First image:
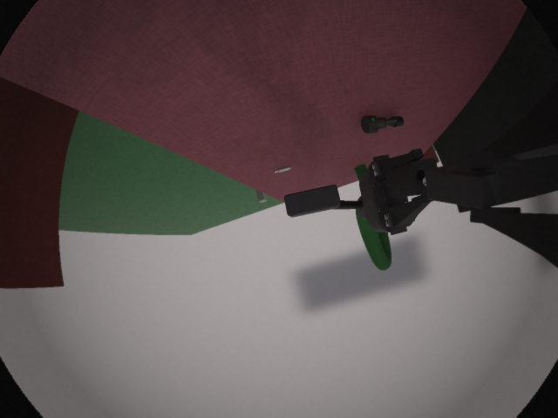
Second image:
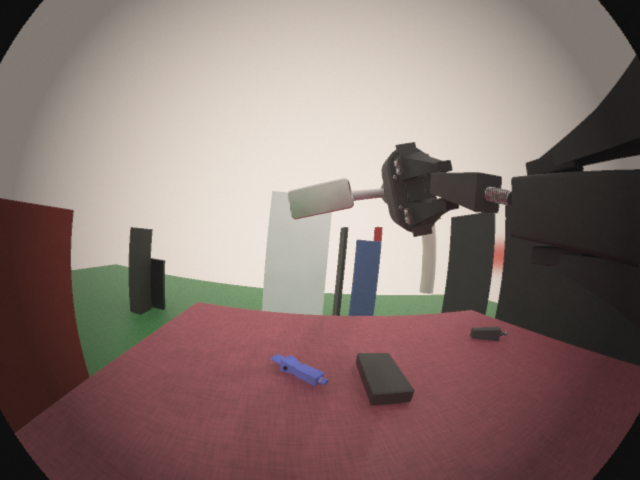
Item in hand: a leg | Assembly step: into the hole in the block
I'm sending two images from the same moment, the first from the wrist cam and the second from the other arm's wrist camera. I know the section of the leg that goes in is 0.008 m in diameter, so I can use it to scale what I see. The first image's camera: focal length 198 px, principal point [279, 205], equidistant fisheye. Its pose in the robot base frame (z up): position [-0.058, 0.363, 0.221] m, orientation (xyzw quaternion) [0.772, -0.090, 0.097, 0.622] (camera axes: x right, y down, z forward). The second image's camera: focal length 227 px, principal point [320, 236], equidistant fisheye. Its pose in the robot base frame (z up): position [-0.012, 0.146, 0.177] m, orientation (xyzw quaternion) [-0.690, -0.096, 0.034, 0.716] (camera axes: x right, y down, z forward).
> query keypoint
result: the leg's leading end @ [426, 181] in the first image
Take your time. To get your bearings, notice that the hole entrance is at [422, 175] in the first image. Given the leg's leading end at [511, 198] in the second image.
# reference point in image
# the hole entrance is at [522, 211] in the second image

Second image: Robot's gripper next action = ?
Swing the leg's tail end 9.4° toward the bottom of the picture, pivoting on its tip. Shift the leg 5.7 mm toward the bottom of the picture and 1.0 mm further from the camera. Then push it straight in.
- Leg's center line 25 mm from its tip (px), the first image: [443, 183]
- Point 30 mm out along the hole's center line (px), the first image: [441, 169]
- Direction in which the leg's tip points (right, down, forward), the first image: [0.19, -0.17, 0.97]
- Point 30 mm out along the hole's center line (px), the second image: [484, 208]
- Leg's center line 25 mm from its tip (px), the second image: [480, 191]
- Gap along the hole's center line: 6.6 mm
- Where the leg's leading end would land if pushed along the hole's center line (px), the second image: [520, 198]
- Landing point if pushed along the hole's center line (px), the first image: [422, 182]
